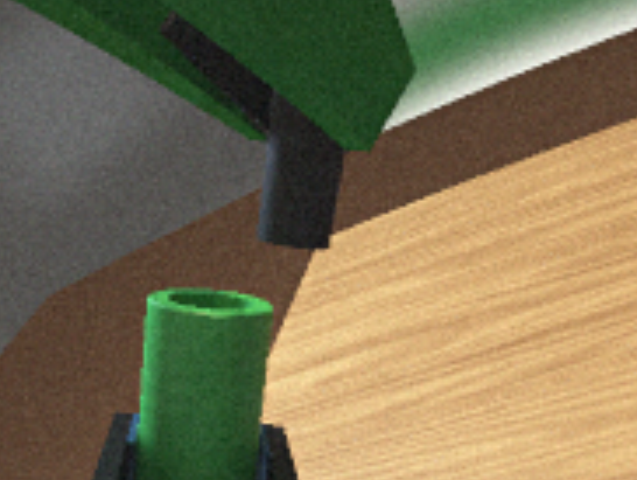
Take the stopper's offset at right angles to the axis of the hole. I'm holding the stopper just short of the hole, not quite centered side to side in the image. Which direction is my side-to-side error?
Rightward.
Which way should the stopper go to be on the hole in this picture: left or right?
left
